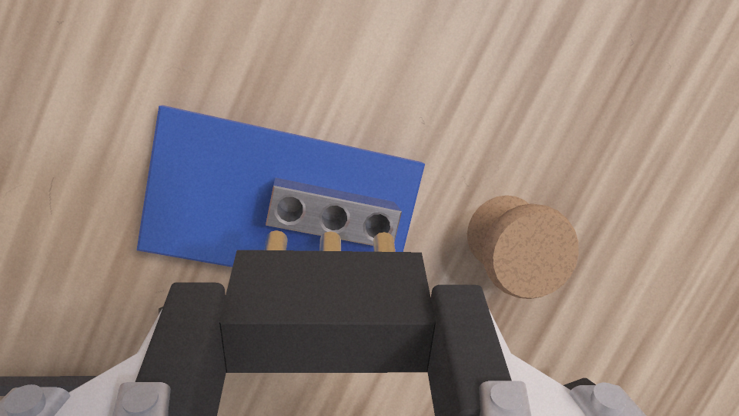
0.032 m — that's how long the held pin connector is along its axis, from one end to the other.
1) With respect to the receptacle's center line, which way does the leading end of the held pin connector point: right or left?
right
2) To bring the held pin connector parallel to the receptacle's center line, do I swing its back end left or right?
right
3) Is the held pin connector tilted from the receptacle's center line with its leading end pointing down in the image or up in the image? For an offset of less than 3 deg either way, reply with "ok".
up
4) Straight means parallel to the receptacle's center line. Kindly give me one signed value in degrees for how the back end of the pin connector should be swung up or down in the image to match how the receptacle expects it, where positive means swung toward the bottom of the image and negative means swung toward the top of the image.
-21.1°
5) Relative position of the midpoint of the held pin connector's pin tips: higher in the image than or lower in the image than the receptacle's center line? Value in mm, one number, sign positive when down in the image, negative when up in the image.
-0.6
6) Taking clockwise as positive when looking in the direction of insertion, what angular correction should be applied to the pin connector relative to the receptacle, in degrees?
11.8°
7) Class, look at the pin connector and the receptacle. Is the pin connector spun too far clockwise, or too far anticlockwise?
anticlockwise
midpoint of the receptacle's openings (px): (334, 218)
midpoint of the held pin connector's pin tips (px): (330, 239)
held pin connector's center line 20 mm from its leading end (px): (329, 301)
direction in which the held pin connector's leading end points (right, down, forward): [-0.05, -0.56, 0.83]
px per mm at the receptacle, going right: 3.8
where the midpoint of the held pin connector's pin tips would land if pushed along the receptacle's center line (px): (325, 216)
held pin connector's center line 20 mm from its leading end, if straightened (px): (336, 268)
